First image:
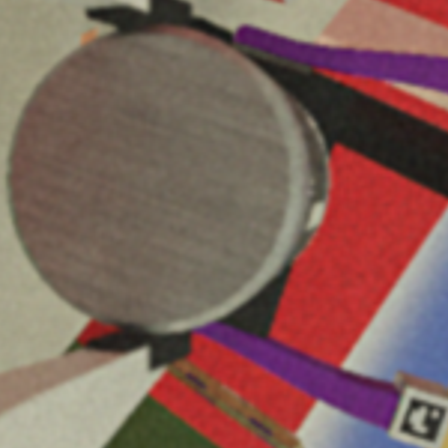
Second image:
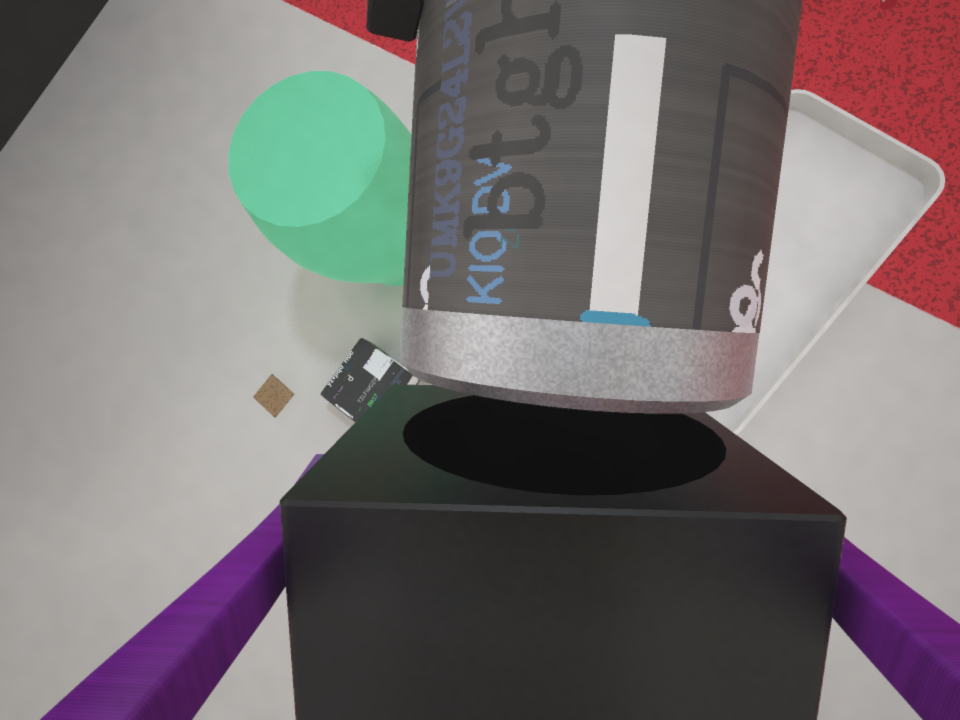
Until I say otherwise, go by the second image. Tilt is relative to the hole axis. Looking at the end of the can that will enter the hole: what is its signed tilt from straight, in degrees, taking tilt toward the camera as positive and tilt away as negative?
5.0°
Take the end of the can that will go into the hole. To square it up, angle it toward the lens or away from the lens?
Away from the lens
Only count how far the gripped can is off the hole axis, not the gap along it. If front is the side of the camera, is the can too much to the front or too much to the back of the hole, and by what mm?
Too much to the front, 9.2 mm.
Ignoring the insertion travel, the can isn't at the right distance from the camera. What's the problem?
It's too close to the camera.
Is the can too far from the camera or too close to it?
Too close to the camera, by 9.2 mm.
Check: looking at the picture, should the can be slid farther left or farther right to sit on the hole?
Farther left
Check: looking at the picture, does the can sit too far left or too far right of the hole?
Too far right
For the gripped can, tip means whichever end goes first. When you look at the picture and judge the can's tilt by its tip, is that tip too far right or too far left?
The tip is too far left.
